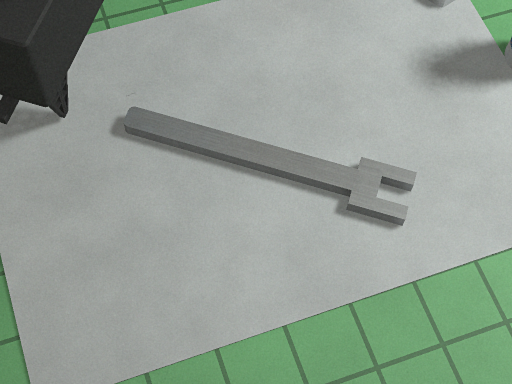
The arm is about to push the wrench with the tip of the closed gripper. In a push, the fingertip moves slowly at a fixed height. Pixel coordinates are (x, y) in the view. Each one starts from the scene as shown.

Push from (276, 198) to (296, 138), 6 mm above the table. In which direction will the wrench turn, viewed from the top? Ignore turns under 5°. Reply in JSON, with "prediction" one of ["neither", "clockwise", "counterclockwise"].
{"prediction": "counterclockwise"}

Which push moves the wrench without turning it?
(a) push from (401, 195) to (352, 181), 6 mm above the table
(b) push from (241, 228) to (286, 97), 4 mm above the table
(a)
